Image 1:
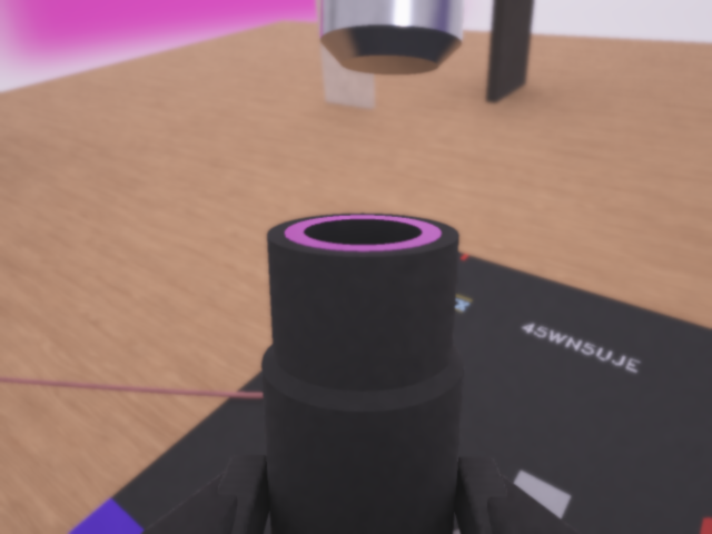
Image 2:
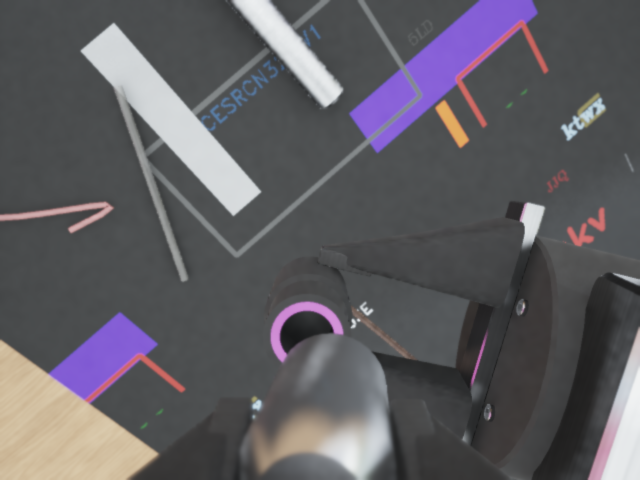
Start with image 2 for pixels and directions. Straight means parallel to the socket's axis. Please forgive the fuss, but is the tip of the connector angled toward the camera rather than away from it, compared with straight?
No
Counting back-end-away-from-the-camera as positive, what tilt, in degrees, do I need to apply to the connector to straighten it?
3.6 degrees
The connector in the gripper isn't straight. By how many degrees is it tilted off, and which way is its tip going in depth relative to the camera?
3.6°, tip away from the camera
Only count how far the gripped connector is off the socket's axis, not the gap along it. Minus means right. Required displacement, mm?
7 mm
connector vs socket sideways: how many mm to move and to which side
7 mm, left
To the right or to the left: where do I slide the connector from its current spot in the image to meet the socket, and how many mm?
To the left, 7 mm
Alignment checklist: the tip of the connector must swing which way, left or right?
left
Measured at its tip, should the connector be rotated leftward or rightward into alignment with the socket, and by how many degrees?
Leftward, 5.7°
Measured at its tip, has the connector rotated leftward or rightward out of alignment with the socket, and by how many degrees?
Rightward, 5.7°
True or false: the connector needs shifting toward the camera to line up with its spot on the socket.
False
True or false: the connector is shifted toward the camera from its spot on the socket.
True
